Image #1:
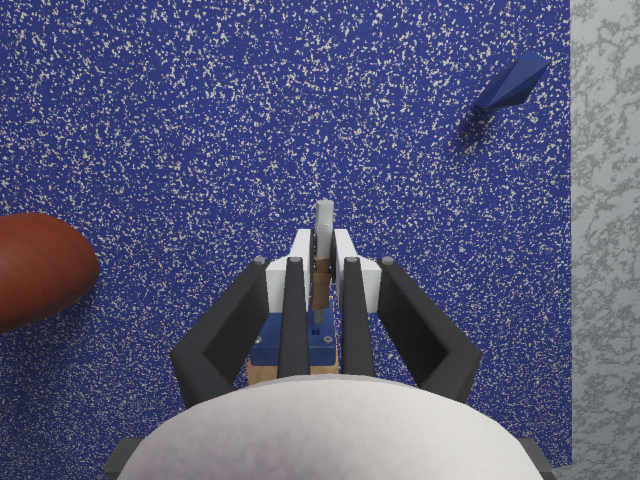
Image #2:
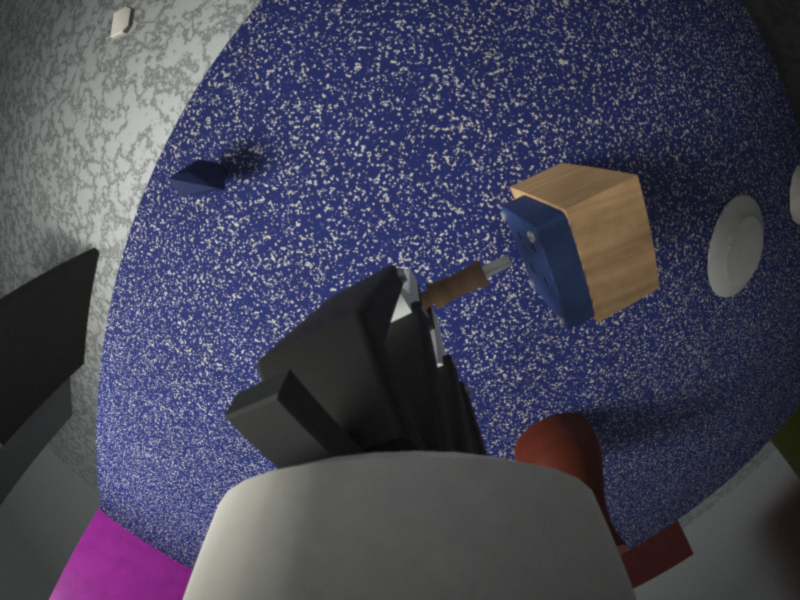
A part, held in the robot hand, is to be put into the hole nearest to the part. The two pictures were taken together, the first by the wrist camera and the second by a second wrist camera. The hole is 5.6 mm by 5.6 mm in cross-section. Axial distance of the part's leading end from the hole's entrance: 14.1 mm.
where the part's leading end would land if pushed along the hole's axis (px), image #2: x=536, y=246
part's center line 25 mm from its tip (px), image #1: x=320, y=290
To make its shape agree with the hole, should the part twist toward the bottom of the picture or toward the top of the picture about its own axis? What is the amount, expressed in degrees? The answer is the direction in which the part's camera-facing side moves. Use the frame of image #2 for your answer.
Hard to tell from this view: somewhere between 6° up and 37° down. A closer look or another angle would help.
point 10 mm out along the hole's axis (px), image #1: x=315, y=320
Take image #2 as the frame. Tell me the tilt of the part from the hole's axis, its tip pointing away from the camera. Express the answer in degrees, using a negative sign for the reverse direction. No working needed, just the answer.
6
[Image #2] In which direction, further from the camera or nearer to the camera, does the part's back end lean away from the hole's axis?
nearer
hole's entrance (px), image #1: x=315, y=332
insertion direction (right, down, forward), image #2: [0.88, -0.43, -0.23]
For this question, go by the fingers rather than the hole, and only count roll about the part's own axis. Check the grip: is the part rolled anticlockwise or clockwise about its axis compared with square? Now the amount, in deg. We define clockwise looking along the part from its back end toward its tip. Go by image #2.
Unclear from this view: somewhere between 7° clockwise and 36° anticlockwise. A closer look or another angle would help.
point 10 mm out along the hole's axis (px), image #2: x=514, y=255
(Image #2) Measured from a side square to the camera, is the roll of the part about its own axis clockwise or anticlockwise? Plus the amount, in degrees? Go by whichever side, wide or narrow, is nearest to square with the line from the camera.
Can't tell exactly from this view: probably between 20° clockwise and 23° anticlockwise. I'd look again from closer, or from another side.
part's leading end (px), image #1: x=318, y=321
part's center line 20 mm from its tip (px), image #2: x=470, y=278
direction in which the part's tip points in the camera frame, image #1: [-0.04, 0.89, 0.45]
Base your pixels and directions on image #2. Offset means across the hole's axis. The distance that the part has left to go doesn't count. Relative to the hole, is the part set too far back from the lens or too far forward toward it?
Too far forward toward the lens, 6.6 mm.
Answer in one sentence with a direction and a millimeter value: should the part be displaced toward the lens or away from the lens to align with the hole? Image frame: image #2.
It should be displaced 6.6 mm away from the lens.
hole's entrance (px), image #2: x=533, y=246
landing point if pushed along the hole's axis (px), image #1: x=318, y=338
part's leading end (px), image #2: x=509, y=259
